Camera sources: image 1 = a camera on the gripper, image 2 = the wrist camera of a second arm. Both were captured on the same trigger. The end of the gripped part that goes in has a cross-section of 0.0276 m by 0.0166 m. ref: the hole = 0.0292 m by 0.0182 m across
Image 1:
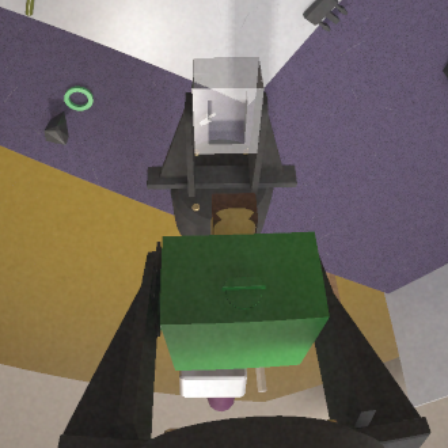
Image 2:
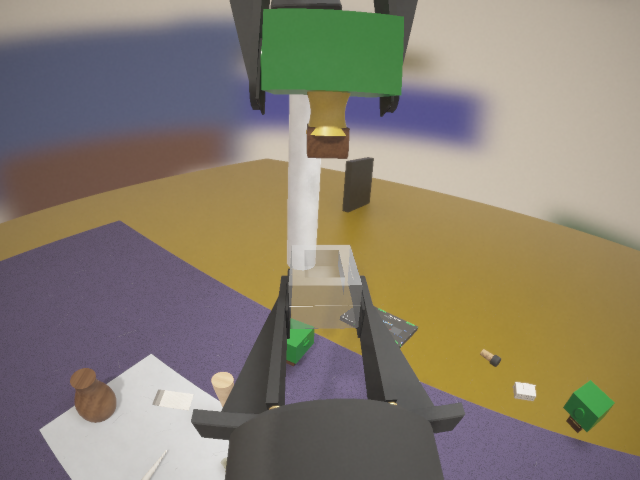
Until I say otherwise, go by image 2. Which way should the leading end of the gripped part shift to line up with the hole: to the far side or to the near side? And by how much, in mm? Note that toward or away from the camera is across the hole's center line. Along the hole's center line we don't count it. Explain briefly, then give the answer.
Image 2: tip at (325, 153), hole at (323, 262)
Image 1: tip at (232, 213), hole at (227, 123)
Let g be the gap along the axis, d the offset away from image 2's camera, and s the offset to the right in image 2
s ≈ -0.1 mm
In image 2 it looks 47.3 mm out along the axis: 0.89 g + 0.46 d = 47.3
In image 1 it looks 35.8 mm out along the axis: 0.69 g - 0.72 d + 0.09 s = 35.8
Solving: g = 52.7 mm, d = 0.8 mm
Answer: near side, 0.8 mm

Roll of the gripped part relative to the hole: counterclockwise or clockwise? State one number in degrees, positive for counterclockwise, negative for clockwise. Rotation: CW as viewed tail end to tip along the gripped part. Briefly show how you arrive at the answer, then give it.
Across its tip, its midline runs from (307, 153) to (343, 154)
Matched to the hole, that would run from (307, 153) to (343, 154)
So it's rolled about 0°
Answer: 0
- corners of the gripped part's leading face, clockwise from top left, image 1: (212, 193), (254, 192), (249, 229), (212, 231)
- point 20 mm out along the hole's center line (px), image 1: (228, 154)
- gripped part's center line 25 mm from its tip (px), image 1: (235, 268)
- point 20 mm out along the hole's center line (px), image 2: (324, 224)
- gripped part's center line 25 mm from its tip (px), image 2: (327, 96)
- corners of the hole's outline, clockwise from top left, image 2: (304, 250), (338, 250), (344, 277), (304, 277)
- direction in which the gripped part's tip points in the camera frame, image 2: [-0.03, 0.92, 0.40]
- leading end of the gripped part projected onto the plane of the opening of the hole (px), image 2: (322, 262)
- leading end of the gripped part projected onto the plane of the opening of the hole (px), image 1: (227, 122)

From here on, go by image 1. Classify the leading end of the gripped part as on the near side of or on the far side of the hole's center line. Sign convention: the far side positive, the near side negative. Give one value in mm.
-0.8
